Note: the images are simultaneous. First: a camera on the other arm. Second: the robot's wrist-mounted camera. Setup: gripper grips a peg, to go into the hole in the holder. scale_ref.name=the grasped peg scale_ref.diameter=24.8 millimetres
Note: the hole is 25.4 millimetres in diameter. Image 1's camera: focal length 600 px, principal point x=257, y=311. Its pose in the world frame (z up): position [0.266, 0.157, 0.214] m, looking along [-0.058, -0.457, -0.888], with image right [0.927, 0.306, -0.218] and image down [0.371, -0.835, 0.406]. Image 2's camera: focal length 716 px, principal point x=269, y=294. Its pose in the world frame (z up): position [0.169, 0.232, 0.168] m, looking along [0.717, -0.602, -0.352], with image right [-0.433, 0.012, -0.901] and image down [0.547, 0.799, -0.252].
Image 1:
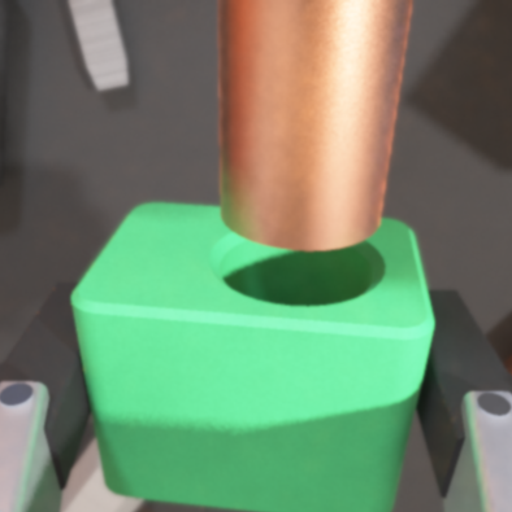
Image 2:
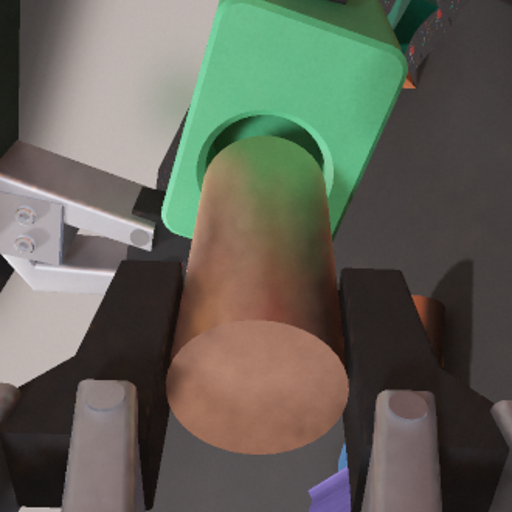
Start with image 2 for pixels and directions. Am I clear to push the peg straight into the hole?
Yes. It's lined up and straight, so slide it straight in.
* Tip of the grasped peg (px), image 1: x=299, y=213
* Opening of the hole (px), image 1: x=296, y=258
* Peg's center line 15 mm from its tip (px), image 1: x=306, y=116
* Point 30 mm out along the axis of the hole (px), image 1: x=309, y=64
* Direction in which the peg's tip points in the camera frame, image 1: [-0.02, 0.83, 0.55]
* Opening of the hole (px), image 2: x=264, y=175
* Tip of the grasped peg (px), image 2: x=264, y=193
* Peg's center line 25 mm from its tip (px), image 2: x=261, y=262
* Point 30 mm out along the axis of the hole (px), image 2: x=262, y=252
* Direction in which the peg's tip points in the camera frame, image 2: [0.01, -0.59, 0.81]
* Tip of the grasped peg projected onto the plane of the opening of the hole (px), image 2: x=264, y=175
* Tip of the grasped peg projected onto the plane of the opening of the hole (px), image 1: x=296, y=258
